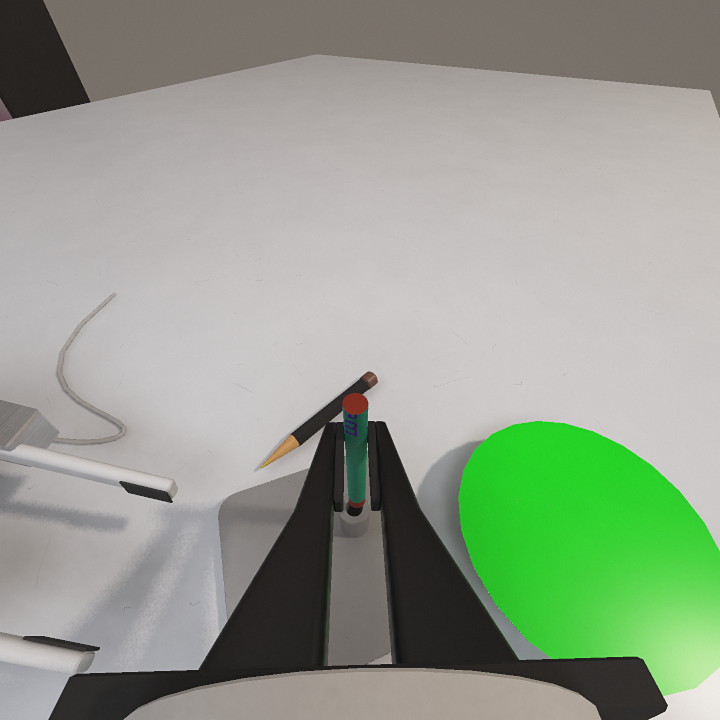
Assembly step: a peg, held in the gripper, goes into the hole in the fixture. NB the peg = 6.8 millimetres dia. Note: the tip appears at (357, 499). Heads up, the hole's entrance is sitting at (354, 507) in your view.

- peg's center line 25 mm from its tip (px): (356, 472)
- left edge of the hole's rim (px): (345, 507)
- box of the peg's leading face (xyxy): [348, 490, 365, 508]
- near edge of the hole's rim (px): (354, 516)
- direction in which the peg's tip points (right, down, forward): [0.00, 0.68, 0.74]
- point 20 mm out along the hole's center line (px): (353, 488)
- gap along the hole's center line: 9.1 mm
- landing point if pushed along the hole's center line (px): (357, 507)
